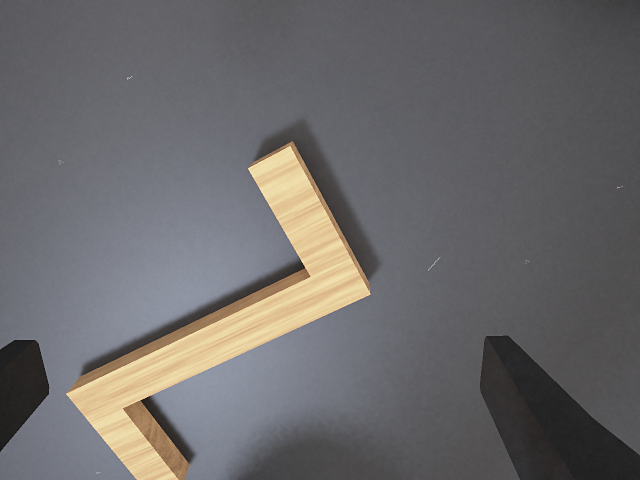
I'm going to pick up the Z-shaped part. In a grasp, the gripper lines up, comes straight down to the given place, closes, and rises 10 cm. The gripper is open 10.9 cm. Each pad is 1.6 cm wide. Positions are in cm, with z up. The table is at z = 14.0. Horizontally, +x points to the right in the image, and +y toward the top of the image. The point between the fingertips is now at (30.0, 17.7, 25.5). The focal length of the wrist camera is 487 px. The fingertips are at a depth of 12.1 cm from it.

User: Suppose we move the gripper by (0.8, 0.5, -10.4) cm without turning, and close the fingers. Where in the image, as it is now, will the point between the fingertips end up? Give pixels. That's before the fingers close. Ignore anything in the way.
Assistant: (310, 220)

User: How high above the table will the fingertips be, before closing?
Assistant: 1.1 cm

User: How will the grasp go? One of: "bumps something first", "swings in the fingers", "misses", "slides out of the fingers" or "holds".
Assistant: holds

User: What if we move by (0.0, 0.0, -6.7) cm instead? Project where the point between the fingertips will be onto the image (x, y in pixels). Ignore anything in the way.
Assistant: (284, 262)

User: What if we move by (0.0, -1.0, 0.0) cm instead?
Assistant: (261, 397)

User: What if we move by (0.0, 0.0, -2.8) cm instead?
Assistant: (273, 310)

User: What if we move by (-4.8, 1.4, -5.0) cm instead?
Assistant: (136, 240)
